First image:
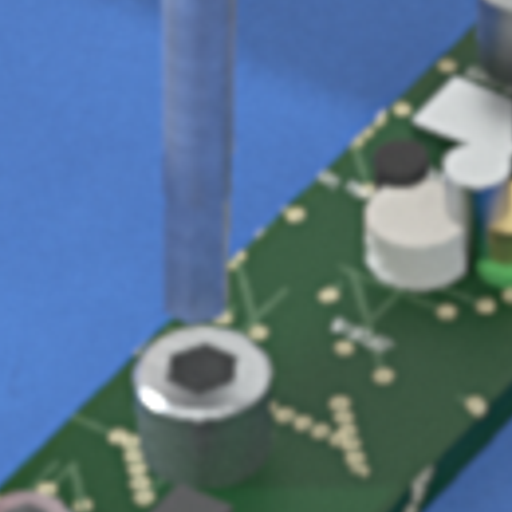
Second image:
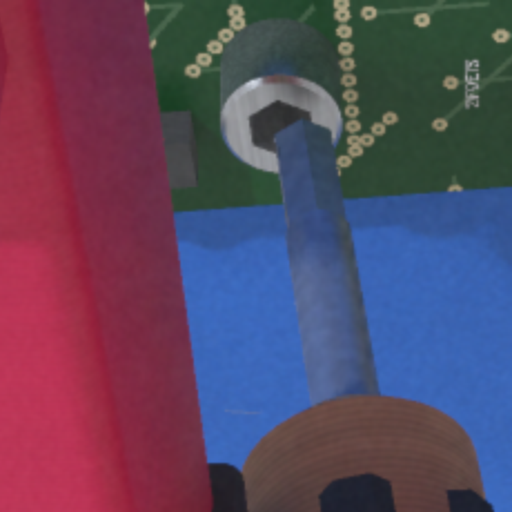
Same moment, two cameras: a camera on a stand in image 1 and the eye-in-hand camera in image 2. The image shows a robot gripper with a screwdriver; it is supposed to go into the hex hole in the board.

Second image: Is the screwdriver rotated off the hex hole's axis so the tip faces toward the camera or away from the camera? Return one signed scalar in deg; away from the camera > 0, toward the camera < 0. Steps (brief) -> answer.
Tip at (303, 142)
30 mm back along its center line: (352, 443)
If it were straight, that would be at (312, 448)
The difference has a component of 2.6 px toward the camera
At about 9.73 px/mm, that's 2.6 / 9.73 = 0.3 mm
Its rear end leans asin(0.3 / 30) = 1° that way, so its tip points away from the camera
Final answer: +1
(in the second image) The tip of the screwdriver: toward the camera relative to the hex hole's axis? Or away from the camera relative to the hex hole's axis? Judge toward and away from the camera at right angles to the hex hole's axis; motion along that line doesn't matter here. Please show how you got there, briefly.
The second image: tip at (303, 142), hex hole at (281, 128)
The first image: tip at (195, 307), hex hole at (202, 368)
Let g be the gap along the axis, d the offset away from the second image's camera, and s the offset to the right in the second image
s ≈ 1.6 mm
In the second image it looks 0.9 mm out along the axis: 0.65 g + 0.76 d - 0.01 s = 0.9
In the first image it looks 4.2 mm out along the axis: 0.75 g - 0.44 d + 0.49 s = 4.2
Solving: g = 3.5 mm, d = -1.8 mm
Final answer: Toward
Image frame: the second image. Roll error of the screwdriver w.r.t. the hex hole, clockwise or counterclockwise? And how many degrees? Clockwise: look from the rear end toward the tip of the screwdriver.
Clockwise, 3°
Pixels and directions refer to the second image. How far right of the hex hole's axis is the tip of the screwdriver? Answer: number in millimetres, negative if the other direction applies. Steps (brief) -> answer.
Tip at (303, 142), hex hole at (281, 128)
Gap along the axis ≈ 3.5 mm
Pushed straight in, it lands at (302, 110)
Its miss has a component of 21.3 px right
Scale that way ≈ 13.0 px/mm
Offset = 21.3 / 13.0 = 1.6 mm
Final answer: +1.6
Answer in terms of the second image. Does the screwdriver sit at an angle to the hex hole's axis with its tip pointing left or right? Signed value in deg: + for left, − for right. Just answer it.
+5
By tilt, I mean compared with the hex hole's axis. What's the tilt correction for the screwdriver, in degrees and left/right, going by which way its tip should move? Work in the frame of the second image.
5° right
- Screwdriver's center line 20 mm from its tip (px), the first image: (199, 68)
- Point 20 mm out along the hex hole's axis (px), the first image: (190, 144)
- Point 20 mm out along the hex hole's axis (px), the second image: (285, 320)
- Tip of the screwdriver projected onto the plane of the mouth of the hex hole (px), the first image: (197, 345)
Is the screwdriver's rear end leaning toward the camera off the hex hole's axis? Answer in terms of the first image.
No
